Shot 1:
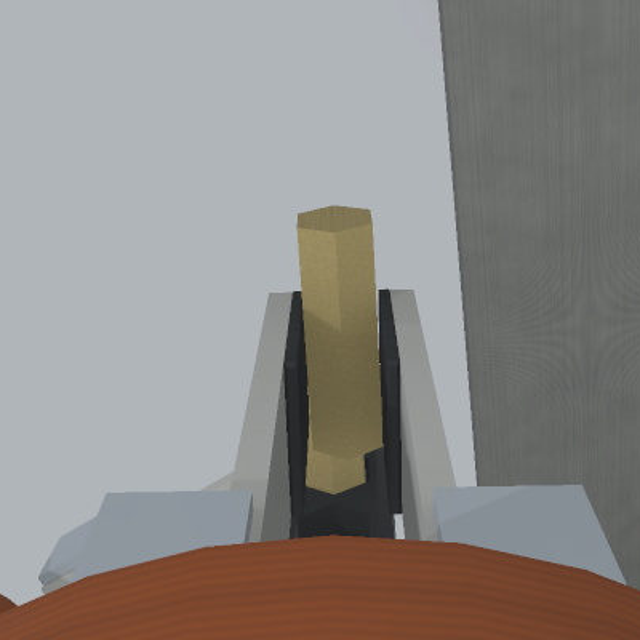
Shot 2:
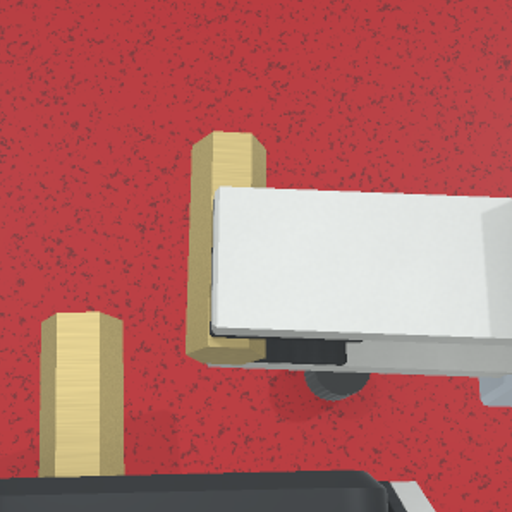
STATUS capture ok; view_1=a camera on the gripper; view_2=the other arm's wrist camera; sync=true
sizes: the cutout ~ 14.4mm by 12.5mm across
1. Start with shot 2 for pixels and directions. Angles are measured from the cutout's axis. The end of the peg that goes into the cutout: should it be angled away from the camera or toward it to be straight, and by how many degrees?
Away from the camera, 2°
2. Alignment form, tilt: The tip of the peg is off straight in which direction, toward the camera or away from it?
The tip is off straight by 2° toward the camera.
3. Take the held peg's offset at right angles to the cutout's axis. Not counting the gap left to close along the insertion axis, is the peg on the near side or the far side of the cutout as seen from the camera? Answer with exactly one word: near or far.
far
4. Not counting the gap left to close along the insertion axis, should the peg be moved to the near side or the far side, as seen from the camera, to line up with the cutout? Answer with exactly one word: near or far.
near
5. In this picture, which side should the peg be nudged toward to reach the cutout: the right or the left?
It should be nudged toward the left.
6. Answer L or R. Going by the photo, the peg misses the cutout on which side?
R
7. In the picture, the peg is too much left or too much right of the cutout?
Too much right
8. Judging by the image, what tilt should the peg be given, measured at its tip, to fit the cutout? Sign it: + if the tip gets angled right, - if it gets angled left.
3°
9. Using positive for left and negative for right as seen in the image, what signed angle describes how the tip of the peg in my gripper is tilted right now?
3°
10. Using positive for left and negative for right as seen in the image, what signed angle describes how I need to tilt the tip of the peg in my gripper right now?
-3°
